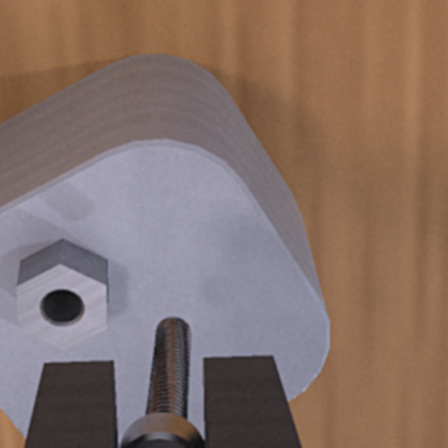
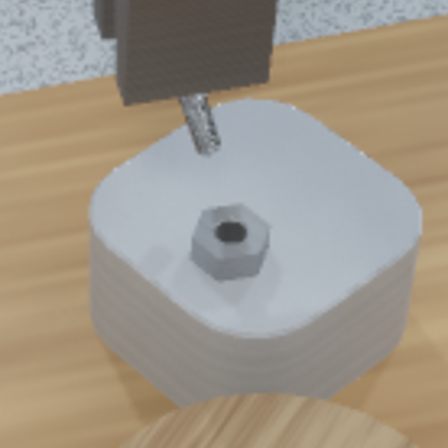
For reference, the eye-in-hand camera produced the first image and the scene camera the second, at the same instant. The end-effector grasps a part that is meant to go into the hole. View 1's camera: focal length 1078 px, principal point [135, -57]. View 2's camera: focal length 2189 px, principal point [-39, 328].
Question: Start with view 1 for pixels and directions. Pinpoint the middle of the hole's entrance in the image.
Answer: [62, 307]
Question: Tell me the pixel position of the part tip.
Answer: [173, 332]
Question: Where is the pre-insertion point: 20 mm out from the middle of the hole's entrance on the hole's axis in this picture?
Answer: [49, 442]
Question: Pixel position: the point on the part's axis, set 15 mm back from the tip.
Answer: [167, 402]
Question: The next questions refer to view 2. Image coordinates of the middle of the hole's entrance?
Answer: [231, 231]
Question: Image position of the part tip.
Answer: [208, 146]
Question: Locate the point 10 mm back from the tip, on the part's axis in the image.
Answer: [194, 104]
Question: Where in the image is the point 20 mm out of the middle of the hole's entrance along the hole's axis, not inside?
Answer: [237, 132]
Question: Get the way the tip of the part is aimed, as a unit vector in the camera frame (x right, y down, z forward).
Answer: [0.28, 0.53, 0.80]
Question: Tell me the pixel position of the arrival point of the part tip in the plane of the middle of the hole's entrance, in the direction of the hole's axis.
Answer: [206, 171]
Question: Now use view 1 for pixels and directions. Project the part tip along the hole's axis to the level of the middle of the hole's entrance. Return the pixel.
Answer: [172, 301]
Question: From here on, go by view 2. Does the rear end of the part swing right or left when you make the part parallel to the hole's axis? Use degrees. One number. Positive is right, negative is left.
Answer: 13
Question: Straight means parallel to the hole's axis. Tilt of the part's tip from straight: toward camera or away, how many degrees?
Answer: Away, 8°
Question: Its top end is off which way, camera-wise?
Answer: Toward the camera.
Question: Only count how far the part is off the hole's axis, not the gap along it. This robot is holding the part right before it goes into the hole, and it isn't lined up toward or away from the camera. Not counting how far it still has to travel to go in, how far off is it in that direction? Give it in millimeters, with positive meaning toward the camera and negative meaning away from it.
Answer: -11.8 mm
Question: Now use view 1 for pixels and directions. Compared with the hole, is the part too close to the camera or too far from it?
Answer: Too close
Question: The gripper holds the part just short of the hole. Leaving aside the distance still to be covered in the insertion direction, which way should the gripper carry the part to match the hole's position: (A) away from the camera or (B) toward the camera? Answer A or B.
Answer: A
